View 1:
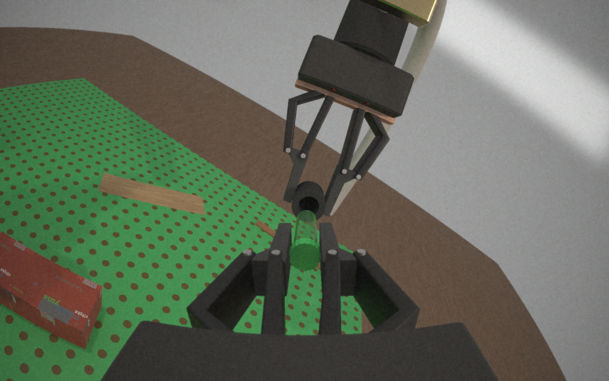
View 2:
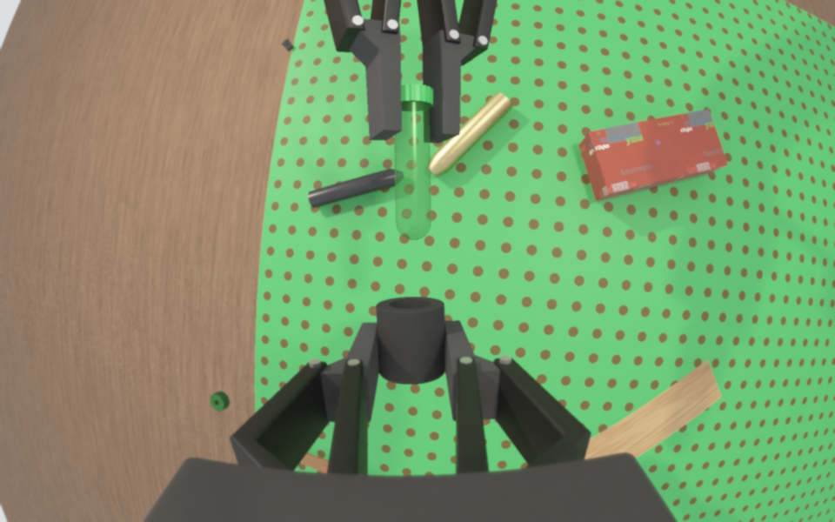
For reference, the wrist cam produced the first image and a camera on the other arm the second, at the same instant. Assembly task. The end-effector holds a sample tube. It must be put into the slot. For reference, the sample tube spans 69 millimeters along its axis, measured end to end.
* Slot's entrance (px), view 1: (308, 206)
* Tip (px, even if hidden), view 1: (306, 216)
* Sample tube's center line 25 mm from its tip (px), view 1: (305, 228)
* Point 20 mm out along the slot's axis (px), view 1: (308, 214)
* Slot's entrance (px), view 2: (410, 303)
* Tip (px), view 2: (413, 239)
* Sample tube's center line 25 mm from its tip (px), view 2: (412, 183)
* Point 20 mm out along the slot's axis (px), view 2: (409, 260)
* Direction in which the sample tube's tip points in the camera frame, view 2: [0.02, 0.99, 0.12]
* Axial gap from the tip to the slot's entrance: 29.4 mm
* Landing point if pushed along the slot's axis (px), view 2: (415, 303)
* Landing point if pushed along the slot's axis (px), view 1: (306, 204)
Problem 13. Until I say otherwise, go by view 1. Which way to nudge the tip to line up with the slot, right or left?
Right
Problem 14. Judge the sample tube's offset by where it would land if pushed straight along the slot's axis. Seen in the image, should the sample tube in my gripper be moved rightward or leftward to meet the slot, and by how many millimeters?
Rightward, 2.0 mm
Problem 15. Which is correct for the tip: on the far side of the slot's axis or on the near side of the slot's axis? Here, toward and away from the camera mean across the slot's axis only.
Near side
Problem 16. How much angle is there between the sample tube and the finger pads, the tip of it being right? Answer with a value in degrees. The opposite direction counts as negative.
0
